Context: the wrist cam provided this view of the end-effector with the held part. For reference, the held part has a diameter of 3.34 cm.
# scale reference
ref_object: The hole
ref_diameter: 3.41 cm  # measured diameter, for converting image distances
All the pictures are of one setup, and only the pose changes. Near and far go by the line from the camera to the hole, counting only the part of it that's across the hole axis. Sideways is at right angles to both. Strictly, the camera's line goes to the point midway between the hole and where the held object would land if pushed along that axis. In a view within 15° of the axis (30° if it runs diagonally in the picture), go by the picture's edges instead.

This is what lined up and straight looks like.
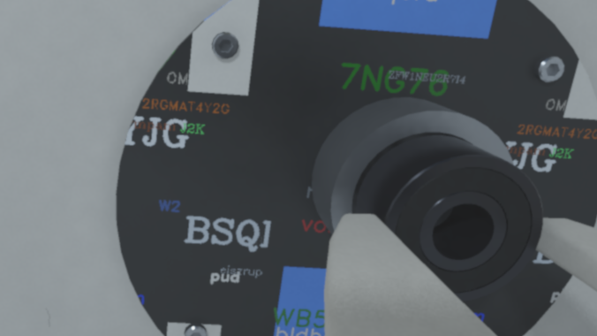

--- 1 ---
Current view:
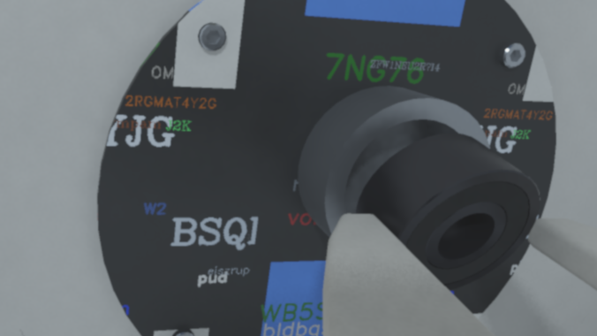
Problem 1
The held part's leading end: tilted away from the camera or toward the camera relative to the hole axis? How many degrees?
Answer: toward, 9.8°
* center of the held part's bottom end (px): [423, 195]

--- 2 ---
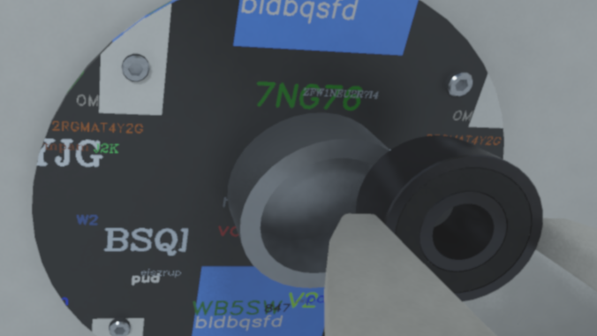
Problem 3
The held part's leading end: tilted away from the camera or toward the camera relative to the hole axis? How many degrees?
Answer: away, 10.6°
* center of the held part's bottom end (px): [427, 204]

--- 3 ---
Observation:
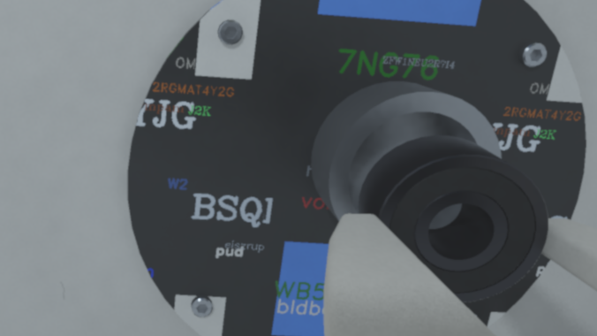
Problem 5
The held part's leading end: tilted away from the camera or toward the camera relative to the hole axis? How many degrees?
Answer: away, 6.0°
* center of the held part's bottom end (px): [432, 204]

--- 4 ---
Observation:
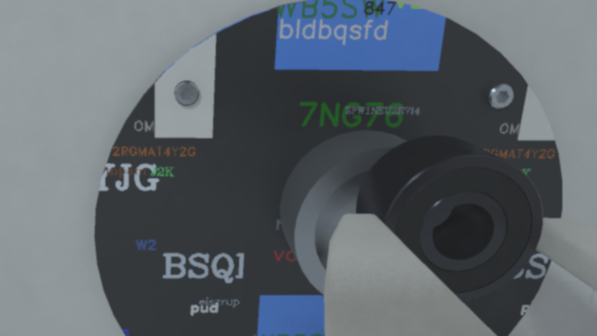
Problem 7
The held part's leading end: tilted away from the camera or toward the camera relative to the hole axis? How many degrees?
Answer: 0.0°
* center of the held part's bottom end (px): [427, 204]

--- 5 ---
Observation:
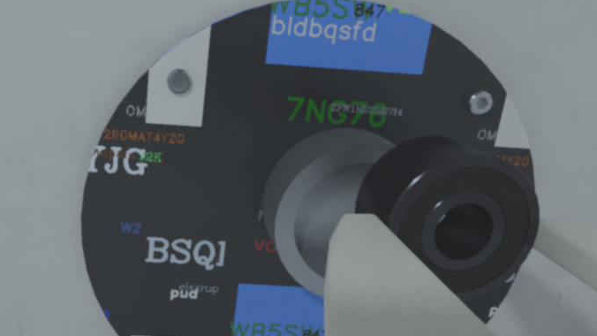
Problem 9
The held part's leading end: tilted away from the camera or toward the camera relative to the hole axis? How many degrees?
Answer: toward, 2.6°
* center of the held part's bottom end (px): [424, 204]

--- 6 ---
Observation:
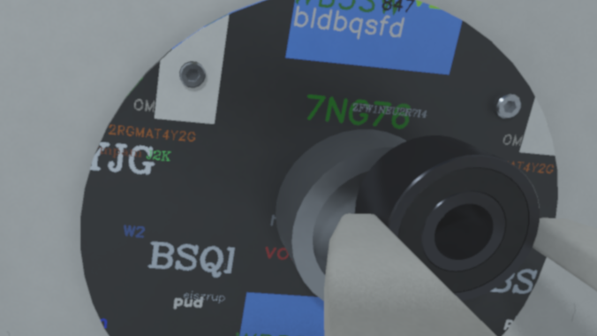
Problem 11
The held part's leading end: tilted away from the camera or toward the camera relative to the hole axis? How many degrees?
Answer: toward, 1.6°
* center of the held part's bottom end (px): [424, 203]

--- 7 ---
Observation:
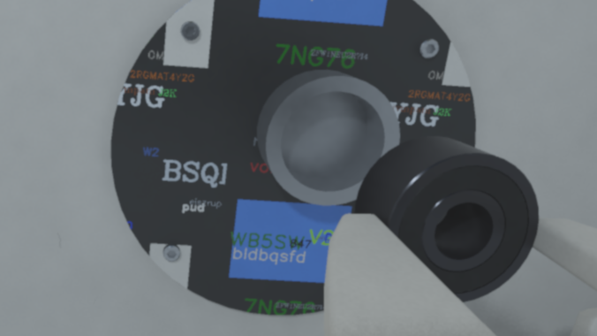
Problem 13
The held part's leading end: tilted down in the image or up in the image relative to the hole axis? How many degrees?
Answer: down, 1.2°
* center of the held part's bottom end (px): [423, 205]
